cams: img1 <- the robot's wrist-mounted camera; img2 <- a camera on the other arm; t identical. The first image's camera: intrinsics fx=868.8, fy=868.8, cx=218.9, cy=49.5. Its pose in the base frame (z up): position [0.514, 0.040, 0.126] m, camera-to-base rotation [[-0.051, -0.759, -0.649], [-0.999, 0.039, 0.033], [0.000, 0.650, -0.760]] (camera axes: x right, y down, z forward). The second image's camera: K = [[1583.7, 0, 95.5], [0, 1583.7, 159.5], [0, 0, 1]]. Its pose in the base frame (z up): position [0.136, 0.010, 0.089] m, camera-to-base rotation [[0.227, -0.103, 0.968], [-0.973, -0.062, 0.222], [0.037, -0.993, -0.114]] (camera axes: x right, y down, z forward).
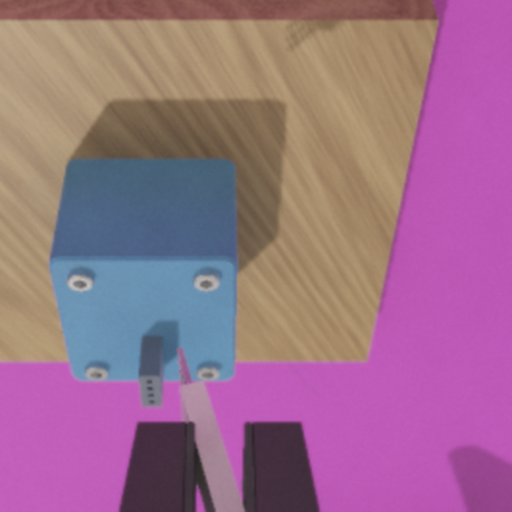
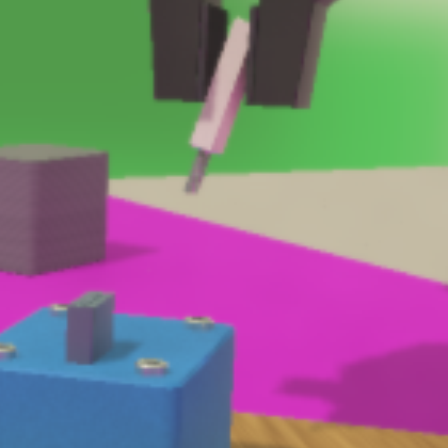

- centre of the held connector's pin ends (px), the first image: x=180, y=365
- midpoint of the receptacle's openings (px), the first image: x=150, y=392
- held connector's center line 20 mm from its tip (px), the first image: x=215, y=483
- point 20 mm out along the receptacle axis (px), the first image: x=143, y=501
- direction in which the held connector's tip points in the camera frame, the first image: [-0.28, -0.52, 0.81]
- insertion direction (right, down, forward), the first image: [0.00, -0.65, 0.76]
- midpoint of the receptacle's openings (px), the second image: x=91, y=299
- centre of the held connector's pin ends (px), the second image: x=190, y=192
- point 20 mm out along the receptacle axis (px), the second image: x=96, y=163
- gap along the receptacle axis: 12.4 mm
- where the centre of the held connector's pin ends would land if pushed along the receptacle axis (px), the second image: x=186, y=267
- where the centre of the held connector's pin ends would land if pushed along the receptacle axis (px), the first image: x=183, y=296
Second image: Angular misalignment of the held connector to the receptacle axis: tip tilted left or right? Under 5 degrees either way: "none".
left
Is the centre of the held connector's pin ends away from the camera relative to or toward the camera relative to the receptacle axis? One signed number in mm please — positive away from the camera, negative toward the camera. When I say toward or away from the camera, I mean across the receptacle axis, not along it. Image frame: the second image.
29.1
